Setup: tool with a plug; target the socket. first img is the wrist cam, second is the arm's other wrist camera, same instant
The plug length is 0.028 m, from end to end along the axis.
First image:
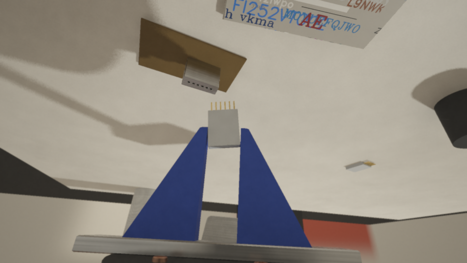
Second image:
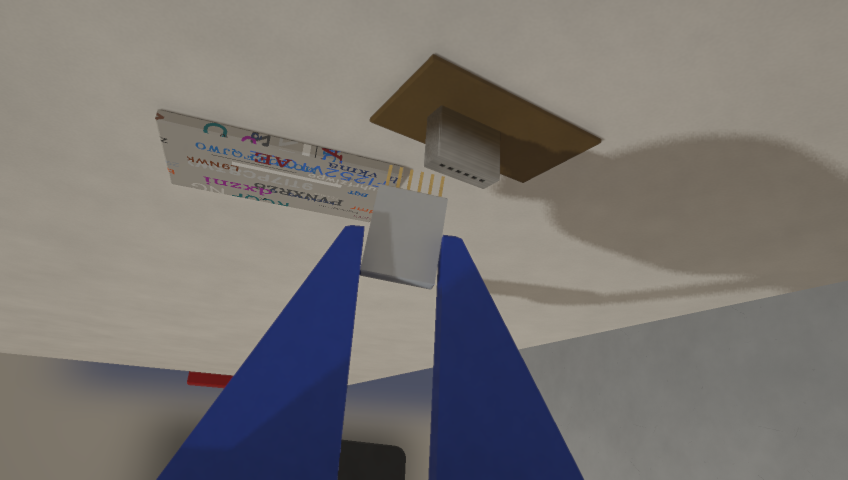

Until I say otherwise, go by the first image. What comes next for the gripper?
Swing the plug's rear end 6.0° left, pivoting on its tip. Turn it 24.5° clockwise, as seen from its rear end. Shift the plug 13.5 mm left and 4.9 mm towards the camera. Then push it straight in.
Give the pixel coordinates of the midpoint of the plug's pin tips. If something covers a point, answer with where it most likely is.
(222,101)
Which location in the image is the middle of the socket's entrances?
(200,85)
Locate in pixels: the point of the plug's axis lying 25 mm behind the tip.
(224,141)
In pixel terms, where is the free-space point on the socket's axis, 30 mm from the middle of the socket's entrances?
(192,133)
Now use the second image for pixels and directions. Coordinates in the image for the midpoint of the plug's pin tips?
(417,171)
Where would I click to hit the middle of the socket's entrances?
(462,173)
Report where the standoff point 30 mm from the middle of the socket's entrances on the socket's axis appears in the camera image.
(457,285)
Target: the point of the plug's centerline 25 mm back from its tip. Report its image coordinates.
(398,268)
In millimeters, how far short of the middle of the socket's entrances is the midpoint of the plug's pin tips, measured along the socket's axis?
5.1 mm
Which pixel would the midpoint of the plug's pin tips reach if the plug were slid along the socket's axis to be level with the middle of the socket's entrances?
(418,153)
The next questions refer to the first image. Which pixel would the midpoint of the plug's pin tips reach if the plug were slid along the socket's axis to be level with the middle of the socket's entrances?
(223,94)
